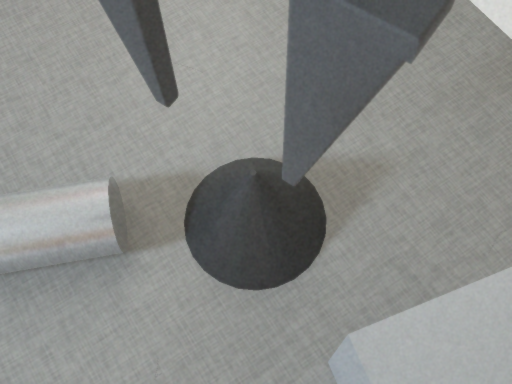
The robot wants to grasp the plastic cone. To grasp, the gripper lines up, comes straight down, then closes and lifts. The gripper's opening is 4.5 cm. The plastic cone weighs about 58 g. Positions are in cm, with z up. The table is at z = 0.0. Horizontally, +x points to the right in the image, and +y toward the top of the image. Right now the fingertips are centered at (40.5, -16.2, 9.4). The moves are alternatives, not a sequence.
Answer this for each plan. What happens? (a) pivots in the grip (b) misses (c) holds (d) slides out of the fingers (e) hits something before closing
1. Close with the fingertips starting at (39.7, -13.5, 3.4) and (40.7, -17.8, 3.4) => d
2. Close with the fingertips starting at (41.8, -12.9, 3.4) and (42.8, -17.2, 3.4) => d
